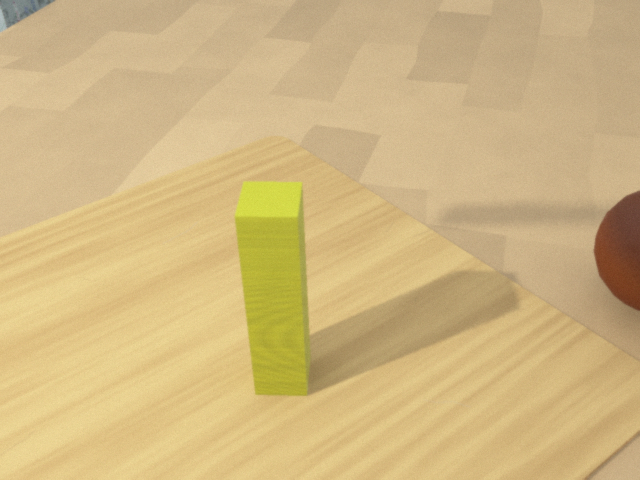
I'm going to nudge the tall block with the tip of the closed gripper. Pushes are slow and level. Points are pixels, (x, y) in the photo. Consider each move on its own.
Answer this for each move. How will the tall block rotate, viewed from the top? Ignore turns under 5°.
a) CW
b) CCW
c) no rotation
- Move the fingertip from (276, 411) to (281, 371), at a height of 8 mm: c
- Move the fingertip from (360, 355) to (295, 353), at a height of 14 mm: c
